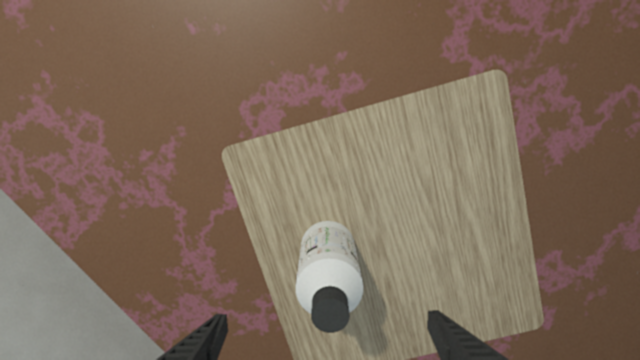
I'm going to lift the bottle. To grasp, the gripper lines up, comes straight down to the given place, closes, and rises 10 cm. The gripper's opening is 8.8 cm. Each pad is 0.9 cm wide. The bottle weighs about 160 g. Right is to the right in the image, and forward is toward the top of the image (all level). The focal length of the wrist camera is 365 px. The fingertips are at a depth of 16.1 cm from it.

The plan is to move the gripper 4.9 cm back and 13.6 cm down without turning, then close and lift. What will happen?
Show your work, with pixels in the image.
Open fingertips: (272, 271) and (377, 269)
Their height above the table: 7.1 cm
Way in: clear.
The fingers overlap it by 4.8 cm from their tips.
Width at the pads: 5.2 cm
Once gripped, the pads press on it about 15° from head-on.
Weight: about 160 g
Center of mass: (328, 269), 1.0 cm horizontally from the middle of where it's gripped
The pads can hold that.
Answer: It's held firmly, and lifts cleanly.

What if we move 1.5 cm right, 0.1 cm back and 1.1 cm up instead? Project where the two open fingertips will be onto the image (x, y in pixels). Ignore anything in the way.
(257, 342) and (470, 339)

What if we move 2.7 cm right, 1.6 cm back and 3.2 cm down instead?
(294, 311) and (458, 309)
